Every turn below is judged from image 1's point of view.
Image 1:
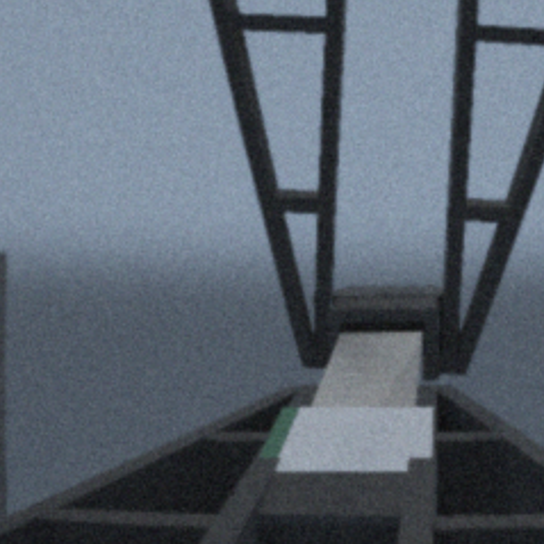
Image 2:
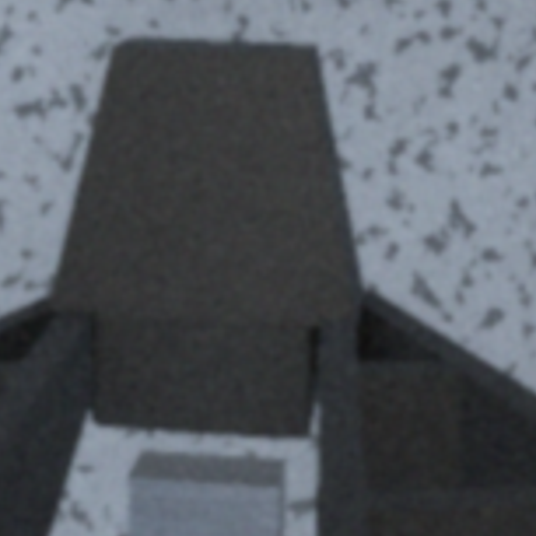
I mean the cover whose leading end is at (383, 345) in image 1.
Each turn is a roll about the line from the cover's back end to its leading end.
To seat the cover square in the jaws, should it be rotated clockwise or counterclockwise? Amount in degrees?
4 deg clockwise

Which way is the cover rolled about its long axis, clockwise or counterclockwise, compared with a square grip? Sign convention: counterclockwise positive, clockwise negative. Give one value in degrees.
4

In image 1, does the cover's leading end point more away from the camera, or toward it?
Toward
